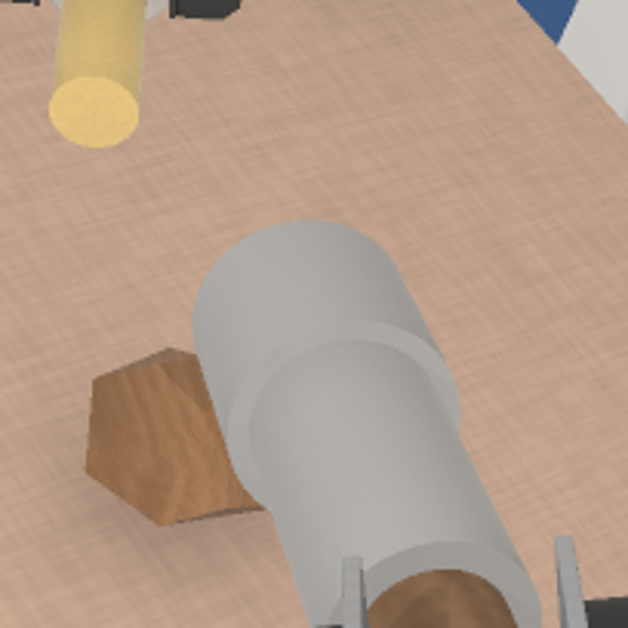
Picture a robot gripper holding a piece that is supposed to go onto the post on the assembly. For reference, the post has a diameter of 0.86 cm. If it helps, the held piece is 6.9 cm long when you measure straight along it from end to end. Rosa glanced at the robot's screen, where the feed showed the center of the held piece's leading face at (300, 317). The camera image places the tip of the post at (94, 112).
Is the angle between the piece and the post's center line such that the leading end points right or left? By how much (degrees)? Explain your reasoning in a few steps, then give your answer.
Leading end at (300, 317)
30 mm back along its center line: (372, 489)
If it were straight, that would be at (304, 568)
The difference has a component of 60.8 px right
At about 12.94 px/mm, that's 60.8 / 12.94 = 4.7 mm
Its rear end leans asin(4.7 / 30) = 9° that way, so its leading end points left
Final answer: Left, 9°
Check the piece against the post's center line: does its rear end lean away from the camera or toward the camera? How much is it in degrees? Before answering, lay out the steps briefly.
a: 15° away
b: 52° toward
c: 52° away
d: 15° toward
Leading end at (300, 317)
30 mm back along its center line: (372, 489)
If it were straight, that would be at (304, 568)
The difference has a component of 68.8 px toward the camera
At about 8.93 px/mm, that's 68.8 / 8.93 = 7.7 mm
Its rear end leans asin(7.7 / 30) = 15° that way, so its leading end points away from the camera
Final answer: d
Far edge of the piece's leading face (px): (298, 412)
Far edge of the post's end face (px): (94, 147)
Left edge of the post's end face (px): (49, 109)
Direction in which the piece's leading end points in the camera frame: [-0.32, -0.46, 0.83]
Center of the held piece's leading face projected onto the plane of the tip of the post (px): (297, 97)
